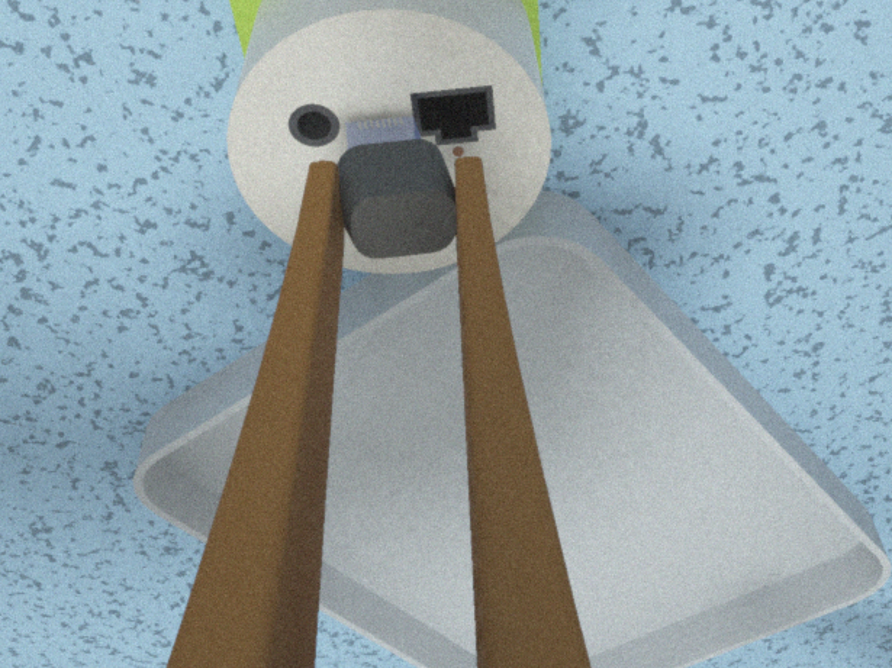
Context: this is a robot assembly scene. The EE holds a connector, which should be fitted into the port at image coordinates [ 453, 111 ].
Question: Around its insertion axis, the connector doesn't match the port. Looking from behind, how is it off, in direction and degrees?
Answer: Clockwise by 5°
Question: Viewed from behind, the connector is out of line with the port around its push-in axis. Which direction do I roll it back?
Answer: Counterclockwise
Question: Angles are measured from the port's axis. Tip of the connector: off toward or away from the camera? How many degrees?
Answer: Away, 11°
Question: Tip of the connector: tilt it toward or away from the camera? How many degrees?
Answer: Toward, 11°
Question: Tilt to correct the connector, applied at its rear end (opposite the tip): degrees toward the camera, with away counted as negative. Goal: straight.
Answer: -11°
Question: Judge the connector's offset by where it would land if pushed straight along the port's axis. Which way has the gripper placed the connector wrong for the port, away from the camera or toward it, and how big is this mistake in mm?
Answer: Away from the camera, 2.3 mm.
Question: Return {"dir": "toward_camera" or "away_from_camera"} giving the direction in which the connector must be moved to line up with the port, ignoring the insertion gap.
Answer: {"dir": "toward_camera"}
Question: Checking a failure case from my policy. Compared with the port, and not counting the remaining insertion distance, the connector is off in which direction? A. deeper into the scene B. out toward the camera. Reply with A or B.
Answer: A
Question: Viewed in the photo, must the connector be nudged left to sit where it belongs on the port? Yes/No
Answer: No
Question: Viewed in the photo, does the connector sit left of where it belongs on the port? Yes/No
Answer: Yes
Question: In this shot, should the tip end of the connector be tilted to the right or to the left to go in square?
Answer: It should be tilted to the right.
